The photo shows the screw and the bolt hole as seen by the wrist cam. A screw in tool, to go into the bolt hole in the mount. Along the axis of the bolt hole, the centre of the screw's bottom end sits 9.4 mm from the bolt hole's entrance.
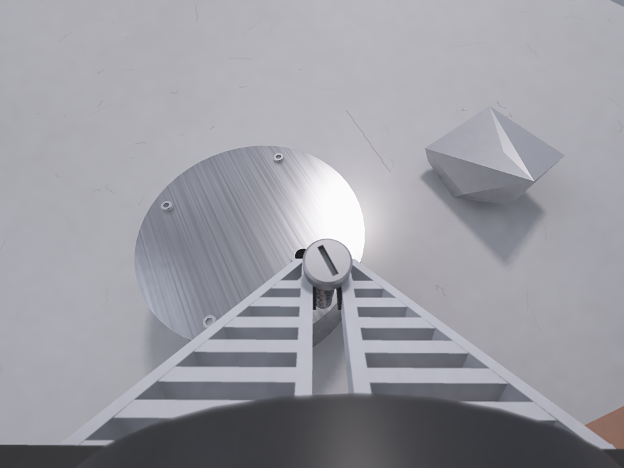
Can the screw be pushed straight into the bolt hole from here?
Not yet. Swing the screw's upper end 2 degrees left and 4 degrees farther from the camera, pivoting on its tip. Shift the screw 4.9 mm left and 21.9 mm farther from the camera. Then push it straight in.
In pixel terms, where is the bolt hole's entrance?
x=302, y=255
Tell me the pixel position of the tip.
x=323, y=300
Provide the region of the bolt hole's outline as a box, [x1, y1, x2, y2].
[294, 248, 310, 262]
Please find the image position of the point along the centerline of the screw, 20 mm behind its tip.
x=325, y=282
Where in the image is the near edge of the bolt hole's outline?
x=303, y=262
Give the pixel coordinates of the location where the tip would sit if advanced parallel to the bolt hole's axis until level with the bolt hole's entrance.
x=323, y=308
